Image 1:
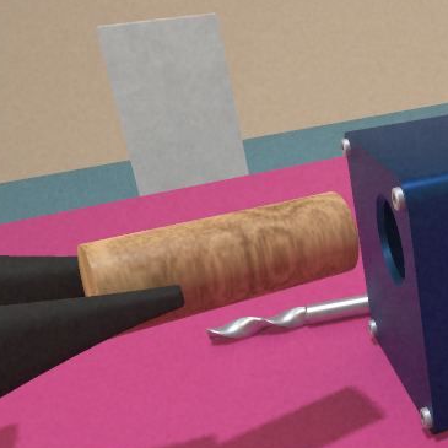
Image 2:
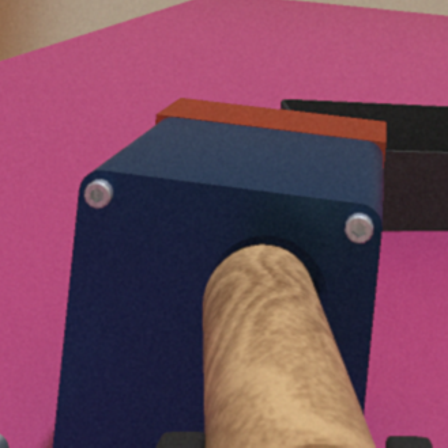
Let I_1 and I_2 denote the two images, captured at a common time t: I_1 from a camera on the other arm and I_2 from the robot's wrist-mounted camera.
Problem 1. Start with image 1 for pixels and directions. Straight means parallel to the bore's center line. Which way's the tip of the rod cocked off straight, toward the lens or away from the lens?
Away

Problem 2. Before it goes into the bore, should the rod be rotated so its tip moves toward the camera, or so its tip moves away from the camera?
It should be rotated so its tip moves toward the camera.

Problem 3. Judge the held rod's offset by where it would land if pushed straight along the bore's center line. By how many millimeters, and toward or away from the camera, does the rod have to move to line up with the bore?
2.5 mm away from the camera.

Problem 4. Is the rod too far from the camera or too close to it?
Too close to the camera, by 2.5 mm.

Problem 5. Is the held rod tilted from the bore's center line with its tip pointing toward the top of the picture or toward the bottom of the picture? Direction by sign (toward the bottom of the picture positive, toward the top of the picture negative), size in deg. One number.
-2

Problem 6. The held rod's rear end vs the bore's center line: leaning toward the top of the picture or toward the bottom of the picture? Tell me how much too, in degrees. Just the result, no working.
Down, 2°

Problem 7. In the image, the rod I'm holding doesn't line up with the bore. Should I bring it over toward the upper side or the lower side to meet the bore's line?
lower

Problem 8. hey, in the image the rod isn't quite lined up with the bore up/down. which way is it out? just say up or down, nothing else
up
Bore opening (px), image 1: [389, 240]
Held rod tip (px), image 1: [339, 231]
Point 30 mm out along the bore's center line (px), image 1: [290, 262]
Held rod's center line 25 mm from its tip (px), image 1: [257, 251]
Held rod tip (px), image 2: [259, 301]
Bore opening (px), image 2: [267, 296]
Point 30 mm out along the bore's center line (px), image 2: [240, 372]
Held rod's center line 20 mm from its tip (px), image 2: [268, 349]
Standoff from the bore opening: 14.8 mm
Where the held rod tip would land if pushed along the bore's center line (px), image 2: [270, 270]
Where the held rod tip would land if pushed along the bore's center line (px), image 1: [387, 221]
